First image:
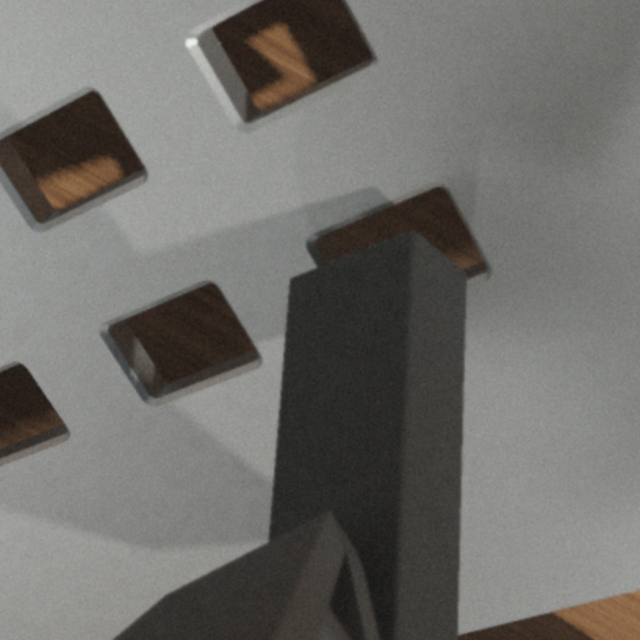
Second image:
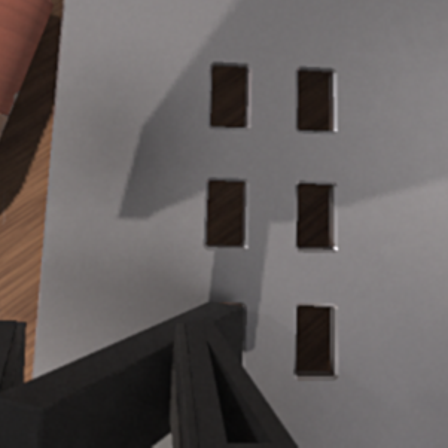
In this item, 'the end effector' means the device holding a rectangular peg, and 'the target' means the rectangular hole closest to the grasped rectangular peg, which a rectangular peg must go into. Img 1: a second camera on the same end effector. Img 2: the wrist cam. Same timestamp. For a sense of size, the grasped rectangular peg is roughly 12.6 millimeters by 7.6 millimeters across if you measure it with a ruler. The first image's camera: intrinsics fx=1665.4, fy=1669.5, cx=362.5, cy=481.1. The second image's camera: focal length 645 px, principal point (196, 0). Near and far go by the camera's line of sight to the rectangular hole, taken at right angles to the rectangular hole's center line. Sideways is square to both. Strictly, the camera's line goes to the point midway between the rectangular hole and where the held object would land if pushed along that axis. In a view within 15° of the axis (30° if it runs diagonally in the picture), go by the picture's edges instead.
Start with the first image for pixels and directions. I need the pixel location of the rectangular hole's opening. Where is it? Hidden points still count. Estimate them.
(397, 258)
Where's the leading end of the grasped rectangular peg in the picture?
(377, 274)
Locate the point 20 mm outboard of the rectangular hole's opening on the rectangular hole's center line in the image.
(306, 380)
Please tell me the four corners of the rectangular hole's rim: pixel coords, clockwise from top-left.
(309, 242), (440, 186), (488, 274), (357, 324)
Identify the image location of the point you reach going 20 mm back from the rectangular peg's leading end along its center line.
(365, 498)
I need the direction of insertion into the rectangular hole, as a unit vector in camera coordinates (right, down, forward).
[0.34, -0.54, 0.77]
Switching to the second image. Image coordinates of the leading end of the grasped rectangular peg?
(225, 338)
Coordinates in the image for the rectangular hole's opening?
(223, 341)
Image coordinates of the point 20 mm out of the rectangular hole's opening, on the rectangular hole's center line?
(243, 378)
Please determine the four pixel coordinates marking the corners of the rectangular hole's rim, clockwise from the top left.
(204, 305), (244, 305), (242, 377), (201, 378)
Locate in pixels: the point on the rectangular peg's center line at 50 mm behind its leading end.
(70, 430)
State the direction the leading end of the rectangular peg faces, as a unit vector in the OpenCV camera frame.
[0.43, 0.23, 0.88]
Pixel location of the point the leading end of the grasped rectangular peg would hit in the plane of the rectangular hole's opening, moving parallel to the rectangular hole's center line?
(223, 335)
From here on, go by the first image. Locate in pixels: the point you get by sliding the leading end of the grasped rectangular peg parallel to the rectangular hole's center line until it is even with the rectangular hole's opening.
(386, 262)
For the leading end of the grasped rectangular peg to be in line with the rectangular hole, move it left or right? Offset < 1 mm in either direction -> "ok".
ok
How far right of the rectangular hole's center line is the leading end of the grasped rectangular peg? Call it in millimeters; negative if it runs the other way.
-0.5
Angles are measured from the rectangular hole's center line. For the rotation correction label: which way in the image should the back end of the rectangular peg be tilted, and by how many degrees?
Left, 28°
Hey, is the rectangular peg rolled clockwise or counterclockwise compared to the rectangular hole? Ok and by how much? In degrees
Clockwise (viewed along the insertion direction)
0 degrees
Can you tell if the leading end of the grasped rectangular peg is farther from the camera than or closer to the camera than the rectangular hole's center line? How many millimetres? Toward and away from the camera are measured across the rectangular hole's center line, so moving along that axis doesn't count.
farther, 1.0 mm
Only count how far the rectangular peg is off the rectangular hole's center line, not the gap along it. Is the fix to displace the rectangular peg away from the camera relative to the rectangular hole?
No
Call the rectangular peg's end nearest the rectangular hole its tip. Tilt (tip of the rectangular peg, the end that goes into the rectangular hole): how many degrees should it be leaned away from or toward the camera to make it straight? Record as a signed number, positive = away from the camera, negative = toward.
17°
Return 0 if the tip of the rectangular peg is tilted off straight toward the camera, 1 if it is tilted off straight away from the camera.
0
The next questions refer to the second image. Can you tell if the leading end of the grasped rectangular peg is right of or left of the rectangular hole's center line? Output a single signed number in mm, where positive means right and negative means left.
0.5
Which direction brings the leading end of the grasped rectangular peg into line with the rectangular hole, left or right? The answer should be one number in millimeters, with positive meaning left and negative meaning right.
0.5
